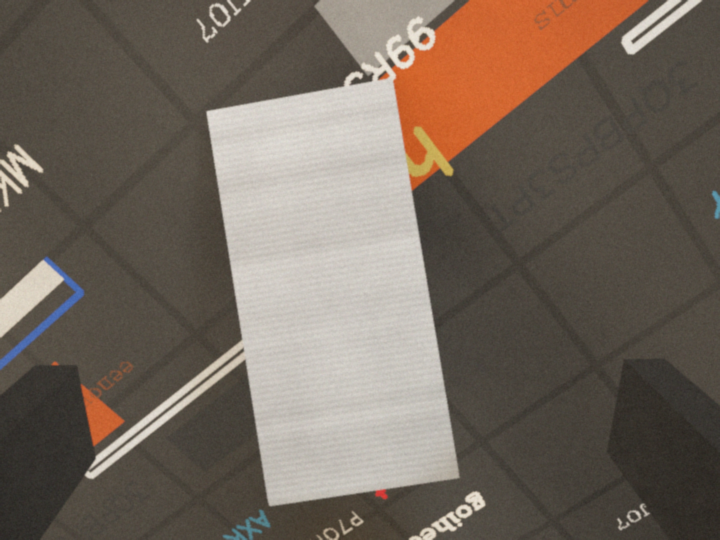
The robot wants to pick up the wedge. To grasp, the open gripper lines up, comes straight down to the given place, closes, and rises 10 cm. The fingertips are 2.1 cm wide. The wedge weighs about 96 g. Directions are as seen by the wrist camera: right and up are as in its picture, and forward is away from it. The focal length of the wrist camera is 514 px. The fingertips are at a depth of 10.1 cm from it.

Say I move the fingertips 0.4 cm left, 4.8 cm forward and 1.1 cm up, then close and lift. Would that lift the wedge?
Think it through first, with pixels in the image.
Open fingertips: (163, 325) and (518, 322)
Their height above the table: 1.1 cm
Way in: clear.
The fingers overlap it by 2.1 cm from their tips.
Width at the pads: 5.3 cm
Once gripped, the pads press on it about 10° from head-on.
Weight: about 96 g
Center of mass: (341, 327), 0.1 cm horizontally from the middle of where it's gripped
The pads can hold that.
Answer: Yes.
